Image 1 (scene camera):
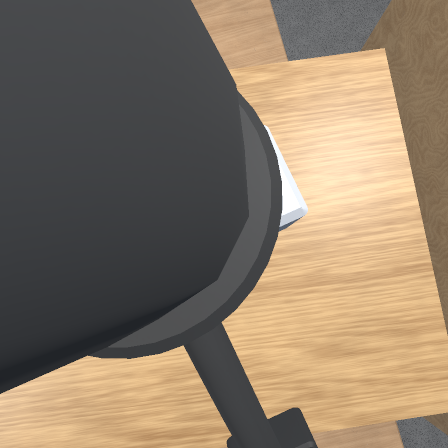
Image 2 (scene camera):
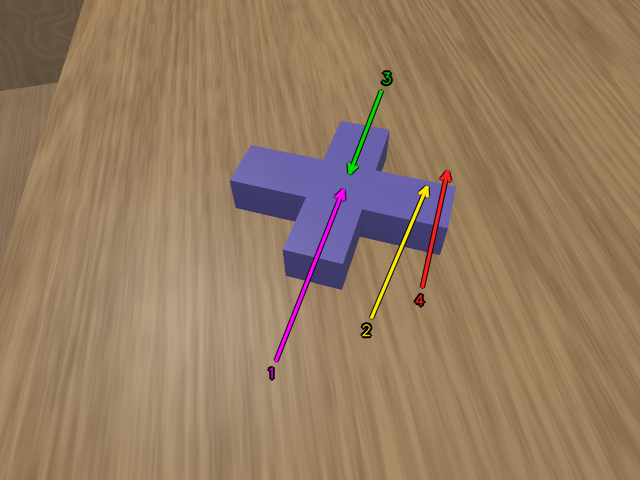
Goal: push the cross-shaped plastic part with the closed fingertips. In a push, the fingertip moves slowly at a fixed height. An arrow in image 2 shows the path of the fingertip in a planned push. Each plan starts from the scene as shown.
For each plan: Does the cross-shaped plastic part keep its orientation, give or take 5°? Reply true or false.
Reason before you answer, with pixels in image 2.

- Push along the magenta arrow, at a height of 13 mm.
Center of mass: [341, 197]
Path: [276, 360] to [342, 190]
The line of the push goes through the center of mass.
That leaves almost no lever to turn it.
Answer: true

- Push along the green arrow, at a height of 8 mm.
Center of mass: [341, 197]
Path: [381, 91] to [350, 172]
Looking along the push, its line passes 1 mm right of the center of mass.
That leaves almost no lever to turn it.
Answer: true
